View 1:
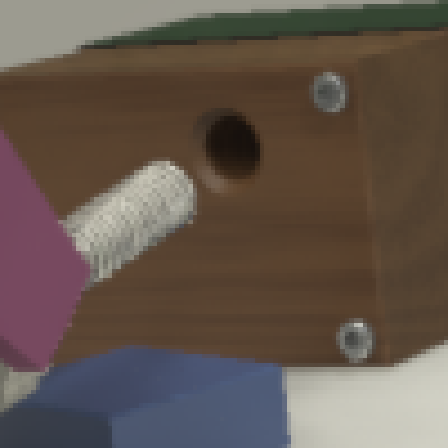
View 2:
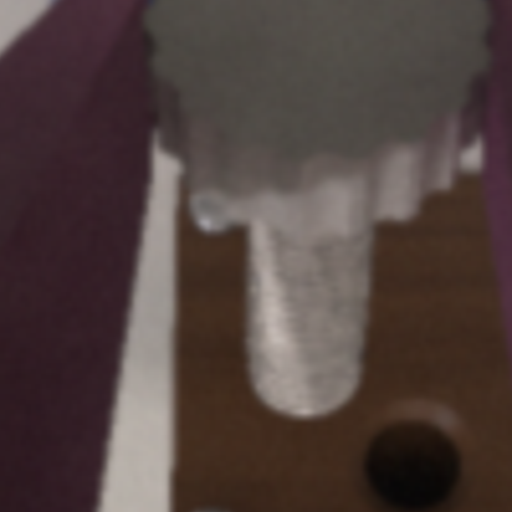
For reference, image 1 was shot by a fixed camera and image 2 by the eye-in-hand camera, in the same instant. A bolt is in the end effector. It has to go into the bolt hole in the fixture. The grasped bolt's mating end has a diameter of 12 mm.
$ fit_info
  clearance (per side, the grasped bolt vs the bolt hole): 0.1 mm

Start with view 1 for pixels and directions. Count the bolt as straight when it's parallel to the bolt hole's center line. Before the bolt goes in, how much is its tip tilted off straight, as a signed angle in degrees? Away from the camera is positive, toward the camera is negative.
-4.2°

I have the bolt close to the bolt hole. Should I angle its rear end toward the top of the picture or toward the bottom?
Top

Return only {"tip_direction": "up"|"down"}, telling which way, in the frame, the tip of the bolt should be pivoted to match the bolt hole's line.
{"tip_direction": "down"}

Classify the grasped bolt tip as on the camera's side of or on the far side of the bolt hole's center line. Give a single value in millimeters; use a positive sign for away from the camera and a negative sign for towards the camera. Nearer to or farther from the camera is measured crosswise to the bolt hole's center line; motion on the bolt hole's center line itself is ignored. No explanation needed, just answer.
-12.5
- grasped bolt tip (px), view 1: [168, 194]
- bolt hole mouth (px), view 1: [225, 151]
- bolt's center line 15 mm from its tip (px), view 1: [114, 229]
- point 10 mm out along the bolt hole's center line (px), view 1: [193, 161]
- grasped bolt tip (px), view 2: [305, 369]
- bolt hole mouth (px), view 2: [413, 460]
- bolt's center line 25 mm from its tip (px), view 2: [310, 245]
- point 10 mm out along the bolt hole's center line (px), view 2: [417, 439]
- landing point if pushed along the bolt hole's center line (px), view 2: [307, 453]
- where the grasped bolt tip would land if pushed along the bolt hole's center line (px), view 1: [285, 155]

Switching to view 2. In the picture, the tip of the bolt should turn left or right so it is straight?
right

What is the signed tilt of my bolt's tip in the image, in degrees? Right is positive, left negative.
-1.6°
